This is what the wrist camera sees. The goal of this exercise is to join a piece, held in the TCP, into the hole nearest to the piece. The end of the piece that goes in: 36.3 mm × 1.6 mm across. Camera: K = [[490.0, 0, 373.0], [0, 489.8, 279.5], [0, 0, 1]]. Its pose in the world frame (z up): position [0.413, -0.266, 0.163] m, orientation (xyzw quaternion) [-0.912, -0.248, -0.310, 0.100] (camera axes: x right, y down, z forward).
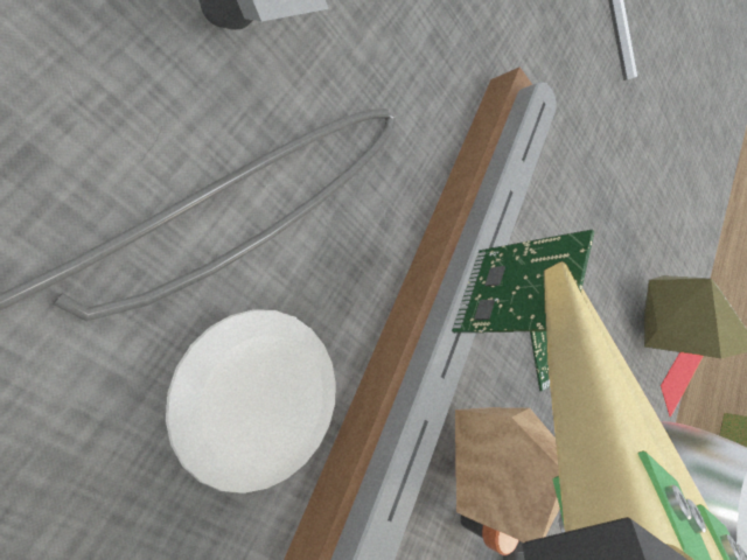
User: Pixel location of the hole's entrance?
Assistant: [458, 335]
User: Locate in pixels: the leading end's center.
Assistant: [466, 290]
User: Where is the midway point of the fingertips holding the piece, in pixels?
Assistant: [558, 271]
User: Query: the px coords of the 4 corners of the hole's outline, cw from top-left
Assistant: [471, 294], [474, 296], [444, 379], [440, 377]
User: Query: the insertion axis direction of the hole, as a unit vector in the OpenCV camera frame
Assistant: [-0.62, 0.03, 0.79]
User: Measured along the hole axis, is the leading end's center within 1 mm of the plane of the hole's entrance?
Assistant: No
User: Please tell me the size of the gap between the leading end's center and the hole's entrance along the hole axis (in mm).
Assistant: 9 mm
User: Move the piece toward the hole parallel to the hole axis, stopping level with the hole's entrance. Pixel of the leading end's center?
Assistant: [449, 290]
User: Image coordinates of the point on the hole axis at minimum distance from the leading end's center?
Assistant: [474, 336]
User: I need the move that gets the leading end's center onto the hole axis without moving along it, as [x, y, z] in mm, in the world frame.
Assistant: [12.9, -13.2, 0.0]
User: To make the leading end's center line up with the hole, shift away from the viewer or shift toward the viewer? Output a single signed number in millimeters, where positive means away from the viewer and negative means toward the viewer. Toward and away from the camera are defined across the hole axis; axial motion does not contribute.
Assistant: 5
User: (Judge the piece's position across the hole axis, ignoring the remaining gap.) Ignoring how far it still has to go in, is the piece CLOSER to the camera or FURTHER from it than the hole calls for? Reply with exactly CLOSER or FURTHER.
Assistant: CLOSER
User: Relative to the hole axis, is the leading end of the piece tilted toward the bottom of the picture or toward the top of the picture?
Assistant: Down
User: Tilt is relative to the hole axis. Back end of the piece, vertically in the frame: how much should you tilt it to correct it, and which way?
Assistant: 4°, down
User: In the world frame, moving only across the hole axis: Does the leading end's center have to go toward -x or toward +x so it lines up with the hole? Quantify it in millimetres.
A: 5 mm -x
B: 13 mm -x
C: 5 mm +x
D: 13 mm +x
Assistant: D
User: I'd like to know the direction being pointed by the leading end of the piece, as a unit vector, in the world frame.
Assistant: [0.02, -0.07, -1.00]
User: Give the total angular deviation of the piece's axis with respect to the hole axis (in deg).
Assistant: 4 degrees
